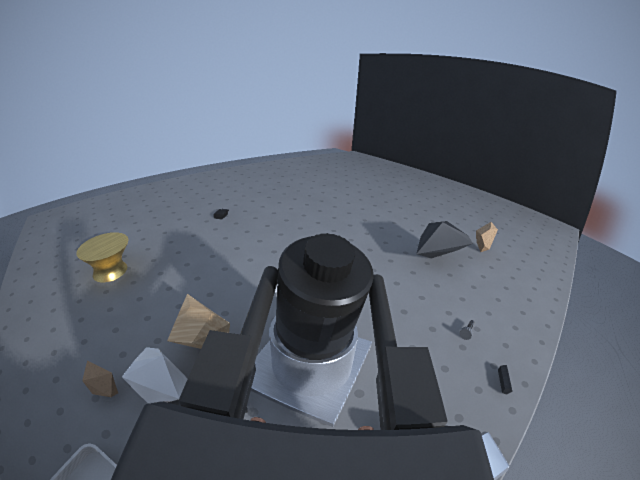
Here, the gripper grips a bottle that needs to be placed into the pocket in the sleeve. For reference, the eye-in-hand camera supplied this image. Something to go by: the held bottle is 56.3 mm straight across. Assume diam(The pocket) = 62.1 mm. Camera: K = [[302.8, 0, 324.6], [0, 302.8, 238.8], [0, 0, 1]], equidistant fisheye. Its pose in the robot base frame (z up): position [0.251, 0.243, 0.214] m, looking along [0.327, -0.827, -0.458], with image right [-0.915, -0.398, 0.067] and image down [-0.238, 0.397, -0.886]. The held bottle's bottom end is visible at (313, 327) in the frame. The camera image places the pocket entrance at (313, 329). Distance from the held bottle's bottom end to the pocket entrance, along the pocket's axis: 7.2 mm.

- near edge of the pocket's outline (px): (312, 359)
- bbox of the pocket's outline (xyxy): [273, 304, 353, 359]
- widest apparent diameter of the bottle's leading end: 70 px
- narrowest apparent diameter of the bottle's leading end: 57 px
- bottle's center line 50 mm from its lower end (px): (323, 283)
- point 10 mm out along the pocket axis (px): (314, 320)
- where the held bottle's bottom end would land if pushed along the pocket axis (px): (313, 334)

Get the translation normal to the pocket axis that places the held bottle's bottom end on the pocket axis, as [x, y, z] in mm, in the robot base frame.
[1.8, -4.8, 0.0]

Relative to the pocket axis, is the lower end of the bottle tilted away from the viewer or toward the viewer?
away

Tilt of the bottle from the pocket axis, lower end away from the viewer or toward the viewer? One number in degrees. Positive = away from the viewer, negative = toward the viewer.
13

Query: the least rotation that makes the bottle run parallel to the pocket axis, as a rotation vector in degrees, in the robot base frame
[10, 9, 0]

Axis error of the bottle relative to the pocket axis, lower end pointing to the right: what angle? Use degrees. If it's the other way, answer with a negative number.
-5

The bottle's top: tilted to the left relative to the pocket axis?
no

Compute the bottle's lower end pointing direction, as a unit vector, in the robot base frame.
[0.16, -0.17, -0.97]

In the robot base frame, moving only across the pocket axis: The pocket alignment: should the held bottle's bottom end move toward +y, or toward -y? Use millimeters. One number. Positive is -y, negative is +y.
4.8

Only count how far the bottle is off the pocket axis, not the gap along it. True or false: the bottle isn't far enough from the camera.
True

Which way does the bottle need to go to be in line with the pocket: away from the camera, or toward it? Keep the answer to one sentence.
It needs to go away from the camera.
